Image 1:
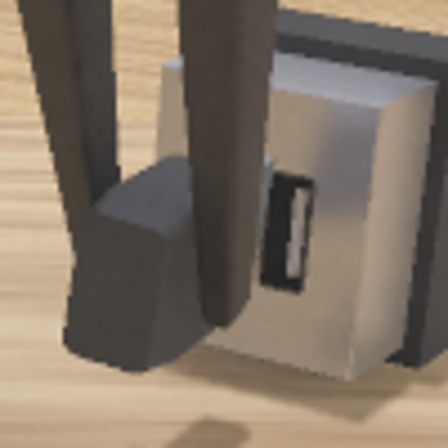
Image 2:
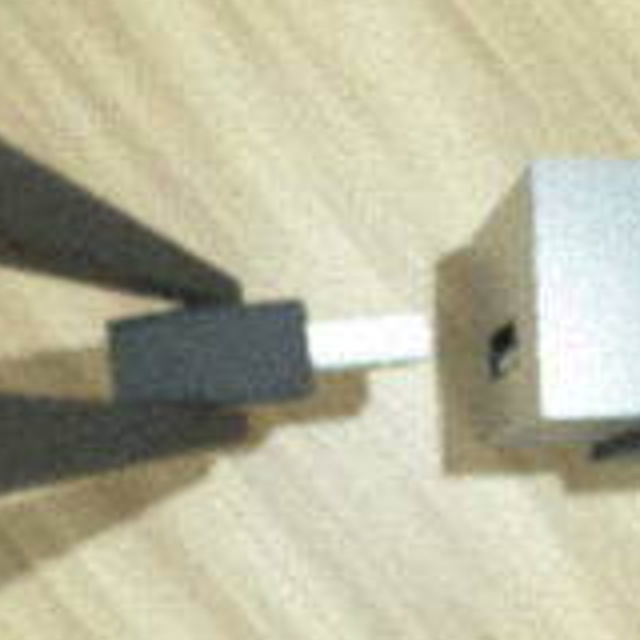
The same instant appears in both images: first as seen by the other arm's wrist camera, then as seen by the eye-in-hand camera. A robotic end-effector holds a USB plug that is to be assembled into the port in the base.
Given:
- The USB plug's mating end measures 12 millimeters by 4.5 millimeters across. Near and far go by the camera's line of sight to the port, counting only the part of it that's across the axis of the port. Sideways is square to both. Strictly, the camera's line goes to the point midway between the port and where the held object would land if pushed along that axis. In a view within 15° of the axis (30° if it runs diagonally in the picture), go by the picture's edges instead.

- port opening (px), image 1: [285, 232]
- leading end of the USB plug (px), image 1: [245, 207]
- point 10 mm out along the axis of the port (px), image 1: [243, 254]
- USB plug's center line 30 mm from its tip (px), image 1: [120, 289]
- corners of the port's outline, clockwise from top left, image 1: [271, 172], [312, 181], [300, 292], [260, 282]
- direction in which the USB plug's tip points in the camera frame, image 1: [0.47, -0.32, 0.82]
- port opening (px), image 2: [502, 350]
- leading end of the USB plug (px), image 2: [418, 341]
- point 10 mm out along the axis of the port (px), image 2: [413, 351]
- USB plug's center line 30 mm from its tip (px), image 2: [128, 367]
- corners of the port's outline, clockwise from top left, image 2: [489, 338], [515, 317], [517, 362], [491, 380]
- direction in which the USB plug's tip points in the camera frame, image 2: [0.98, -0.11, 0.17]
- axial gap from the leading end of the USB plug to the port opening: 10 mm
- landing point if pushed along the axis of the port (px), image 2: [513, 340]
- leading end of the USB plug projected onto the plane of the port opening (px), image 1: [289, 186]

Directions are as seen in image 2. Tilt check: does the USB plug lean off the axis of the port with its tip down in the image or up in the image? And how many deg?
up, 4°

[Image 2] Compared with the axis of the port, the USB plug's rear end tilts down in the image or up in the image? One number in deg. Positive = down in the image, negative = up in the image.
4

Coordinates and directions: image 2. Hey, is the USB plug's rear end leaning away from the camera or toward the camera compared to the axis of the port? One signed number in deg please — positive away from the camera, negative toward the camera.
0

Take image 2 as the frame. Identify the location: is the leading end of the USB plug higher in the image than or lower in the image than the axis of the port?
higher

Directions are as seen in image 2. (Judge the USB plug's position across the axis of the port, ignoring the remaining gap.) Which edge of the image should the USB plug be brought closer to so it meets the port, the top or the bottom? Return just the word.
bottom

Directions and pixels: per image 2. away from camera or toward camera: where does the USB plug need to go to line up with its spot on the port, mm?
away from camera, 5 mm

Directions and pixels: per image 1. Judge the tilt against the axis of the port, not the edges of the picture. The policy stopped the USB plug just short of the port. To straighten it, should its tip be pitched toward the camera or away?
Its tip should be pitched toward the camera.

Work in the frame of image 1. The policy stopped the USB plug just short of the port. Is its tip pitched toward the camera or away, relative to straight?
Its tip is pitched away from the camera.
